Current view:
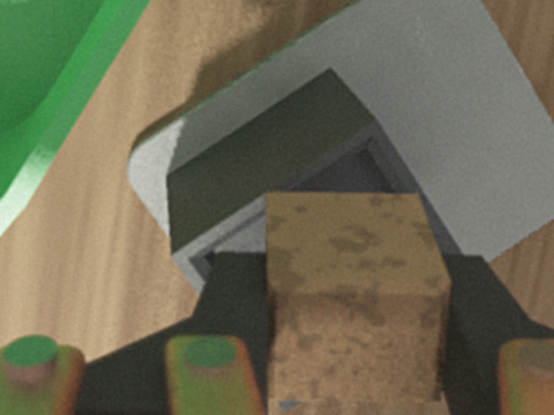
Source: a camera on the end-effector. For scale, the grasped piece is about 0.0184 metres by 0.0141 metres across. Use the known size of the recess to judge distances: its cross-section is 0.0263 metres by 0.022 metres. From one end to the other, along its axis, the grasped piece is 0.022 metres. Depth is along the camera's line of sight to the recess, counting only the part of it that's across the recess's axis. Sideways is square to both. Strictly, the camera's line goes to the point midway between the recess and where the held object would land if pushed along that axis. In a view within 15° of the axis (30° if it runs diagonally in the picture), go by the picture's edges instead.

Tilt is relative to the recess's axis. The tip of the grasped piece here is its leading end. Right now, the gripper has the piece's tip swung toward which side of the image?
Right

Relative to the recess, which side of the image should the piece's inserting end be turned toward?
Left

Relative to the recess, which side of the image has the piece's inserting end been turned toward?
Right

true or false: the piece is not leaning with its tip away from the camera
true

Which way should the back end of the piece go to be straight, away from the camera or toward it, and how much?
Toward the camera, 2 degrees.

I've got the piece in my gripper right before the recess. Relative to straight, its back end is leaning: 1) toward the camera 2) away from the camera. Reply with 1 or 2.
2

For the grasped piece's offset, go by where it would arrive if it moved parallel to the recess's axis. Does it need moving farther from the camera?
Yes.

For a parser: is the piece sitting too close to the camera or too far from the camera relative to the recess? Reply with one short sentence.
It is too close to the camera.

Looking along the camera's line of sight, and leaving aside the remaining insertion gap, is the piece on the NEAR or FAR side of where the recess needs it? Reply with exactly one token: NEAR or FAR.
NEAR

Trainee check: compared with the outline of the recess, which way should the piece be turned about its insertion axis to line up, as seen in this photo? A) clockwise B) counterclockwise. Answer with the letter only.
B
